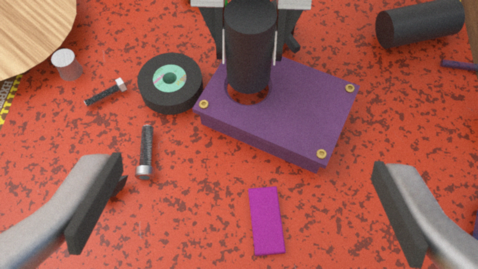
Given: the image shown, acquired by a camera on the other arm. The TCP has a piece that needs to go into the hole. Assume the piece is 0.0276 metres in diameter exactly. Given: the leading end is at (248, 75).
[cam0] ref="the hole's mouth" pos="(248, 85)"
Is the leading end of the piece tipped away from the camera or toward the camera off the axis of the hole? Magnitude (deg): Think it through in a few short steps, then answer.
If it were straight, the piece would be seen about 36° from end-on
It's seen about 36° from end-on
Its tail end leans 36 - 36 = 0°
Answer: 0°
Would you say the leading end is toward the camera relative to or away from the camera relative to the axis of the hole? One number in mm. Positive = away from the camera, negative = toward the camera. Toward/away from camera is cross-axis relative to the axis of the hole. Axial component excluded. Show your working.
Leading end at (248, 75), hole at (248, 85)
Gap along the axis ≈ 10.7 mm
Pushed straight in, it lands at (248, 85)
Its miss has a component of 0.0 px away from the camera
Scale that way ≈ 1.26 px/mm
Offset = 0.0 / 1.26 = 0.0 mm
Answer: 0.0
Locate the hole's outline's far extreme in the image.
(248, 68)
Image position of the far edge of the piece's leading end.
(248, 58)
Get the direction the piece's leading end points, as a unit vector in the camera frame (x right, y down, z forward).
[0.00, 0.46, 0.89]
